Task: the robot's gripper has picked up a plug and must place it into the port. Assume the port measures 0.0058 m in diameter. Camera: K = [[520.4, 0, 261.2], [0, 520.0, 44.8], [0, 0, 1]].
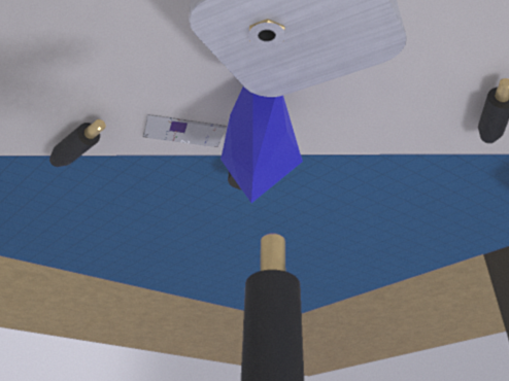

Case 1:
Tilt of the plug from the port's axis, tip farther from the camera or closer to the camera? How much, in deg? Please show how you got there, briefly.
If it were straight, the plug would be seen about 68° from end-on
It's seen about 56° from end-on
Its rear end leans 68 - 56 = 12° closer to the camera, so its tip points farther from the camera
Answer: Farther, 12°
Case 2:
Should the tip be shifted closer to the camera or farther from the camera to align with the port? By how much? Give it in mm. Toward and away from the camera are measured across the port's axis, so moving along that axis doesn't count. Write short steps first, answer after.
Tip at [272, 238], port at [266, 35]
Gap along the axis ≈ 65.4 mm
Pushed straight in, it lands at [266, 28]
Its miss has a component of 7.0 px closer to the camera
Scale that way ≈ 2.21 px/mm
Offset = 7.0 / 2.21 = 3.2 mm
Answer: Farther, 3.2 mm
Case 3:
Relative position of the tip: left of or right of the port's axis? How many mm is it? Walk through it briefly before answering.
Tip at [272, 238], port at [266, 35]
Gap along the axis ≈ 65.4 mm
Pushed straight in, it lands at [266, 28]
Its miss has a component of 0.2 px right
Scale that way ≈ 3.21 px/mm
Offset = 0.2 / 3.21 = 0.1 mm
Answer: Right, 0.1 mm
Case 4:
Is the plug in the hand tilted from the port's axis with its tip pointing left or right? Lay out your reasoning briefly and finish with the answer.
Tip at [272, 238]
20 mm back along its center line: [272, 329]
If it were straight, that would be at [275, 337]
The difference has a component of 2.8 px left
At about 5.09 px/mm, that's 2.8 / 5.09 = 0.6 mm
Its rear end leans asin(0.6 / 20) = 2° that way, so its tip points right
Answer: Right
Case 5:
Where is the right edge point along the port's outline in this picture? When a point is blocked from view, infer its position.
[276, 35]
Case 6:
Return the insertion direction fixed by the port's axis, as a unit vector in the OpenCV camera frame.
[-0.01, -0.74, 0.67]
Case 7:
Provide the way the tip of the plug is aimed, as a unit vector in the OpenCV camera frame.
[0.02, -0.58, 0.82]
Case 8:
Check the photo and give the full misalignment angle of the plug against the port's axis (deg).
13°
